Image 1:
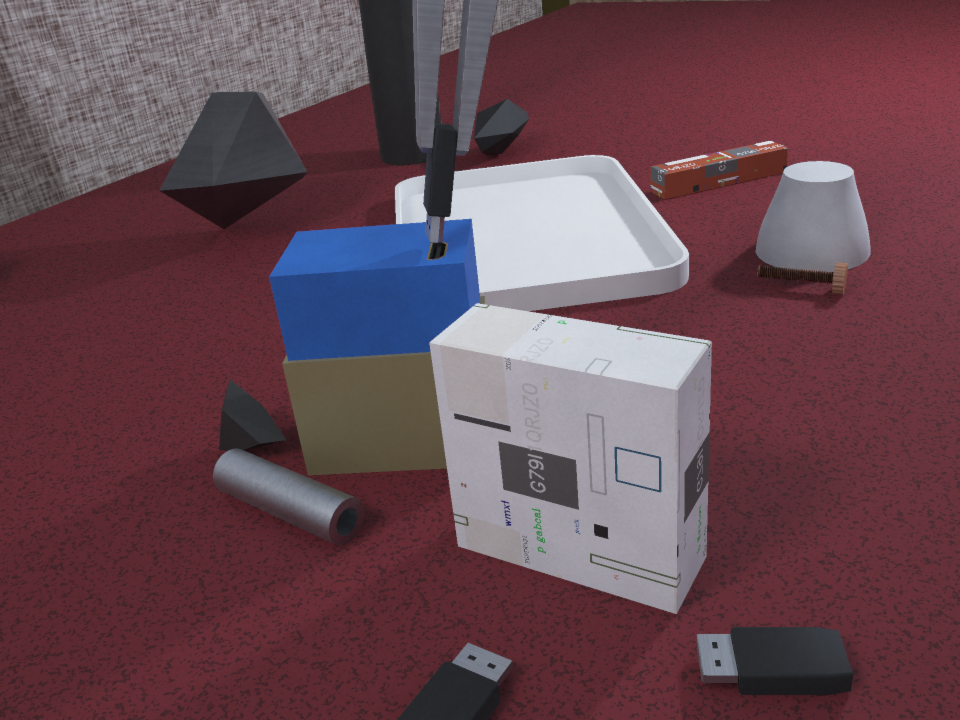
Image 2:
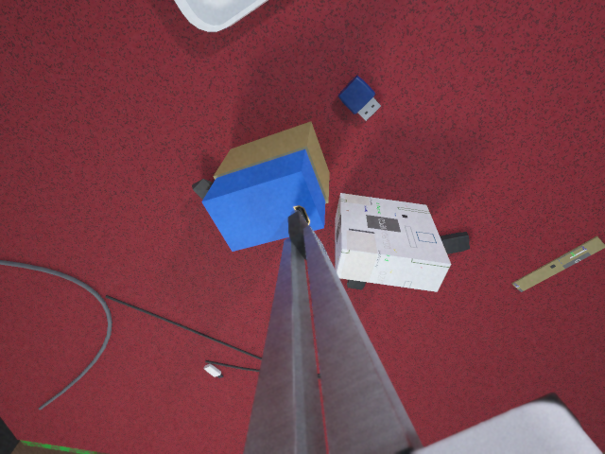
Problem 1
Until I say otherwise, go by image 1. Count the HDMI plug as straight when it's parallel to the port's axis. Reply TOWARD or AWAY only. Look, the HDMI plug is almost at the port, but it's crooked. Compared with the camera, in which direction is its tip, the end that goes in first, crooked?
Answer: TOWARD
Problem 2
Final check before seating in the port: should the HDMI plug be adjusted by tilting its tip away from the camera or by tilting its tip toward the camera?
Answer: It should be adjusted by tilting its tip 7° away from the camera.
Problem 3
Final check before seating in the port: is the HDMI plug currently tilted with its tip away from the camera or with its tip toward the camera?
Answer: It is tilted with its tip 7° toward the camera.
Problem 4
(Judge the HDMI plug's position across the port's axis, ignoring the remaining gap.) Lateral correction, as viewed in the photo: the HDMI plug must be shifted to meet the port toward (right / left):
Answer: Right
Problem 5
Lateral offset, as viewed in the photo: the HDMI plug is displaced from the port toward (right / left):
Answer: Left
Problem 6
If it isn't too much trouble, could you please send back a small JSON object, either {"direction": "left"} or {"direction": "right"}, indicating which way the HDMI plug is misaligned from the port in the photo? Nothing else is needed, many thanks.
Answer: {"direction": "left"}
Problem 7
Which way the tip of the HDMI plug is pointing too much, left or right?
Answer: It points too much to the left.
